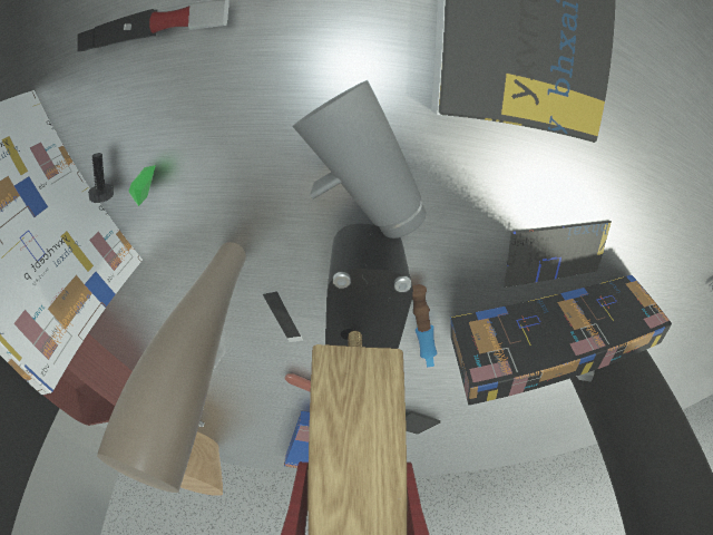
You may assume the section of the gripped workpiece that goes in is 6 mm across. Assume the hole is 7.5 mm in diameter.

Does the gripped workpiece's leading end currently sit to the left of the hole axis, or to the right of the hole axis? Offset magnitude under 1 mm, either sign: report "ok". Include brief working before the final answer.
Tip at (354, 335), hole at (348, 334)
Gap along the axis ≈ 0.9 mm
Pushed straight in, it lands at (355, 333)
Its miss has a component of 6.1 px to the right
Scale that way ≈ 2.26 px/mm
Offset = 6.1 / 2.26 = 2.7 mm
Final answer: right

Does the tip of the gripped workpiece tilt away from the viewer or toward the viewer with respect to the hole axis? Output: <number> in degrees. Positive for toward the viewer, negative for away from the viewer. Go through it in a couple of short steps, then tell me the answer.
If it were straight, the gripped workpiece would be seen about 48° from end-on
It's seen about 48° from end-on
Its back end leans 48 - 48 = 0°
Final answer: 0

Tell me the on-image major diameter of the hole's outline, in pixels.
17 px

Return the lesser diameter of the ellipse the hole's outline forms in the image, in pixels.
11 px

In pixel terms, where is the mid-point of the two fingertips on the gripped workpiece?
(355, 467)

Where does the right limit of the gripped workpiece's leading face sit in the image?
(361, 335)

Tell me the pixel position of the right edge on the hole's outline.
(357, 334)

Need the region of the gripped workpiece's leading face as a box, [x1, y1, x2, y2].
[348, 330, 361, 339]

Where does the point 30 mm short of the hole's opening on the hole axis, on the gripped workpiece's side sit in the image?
(347, 392)

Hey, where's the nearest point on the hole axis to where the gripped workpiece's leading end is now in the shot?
(348, 336)
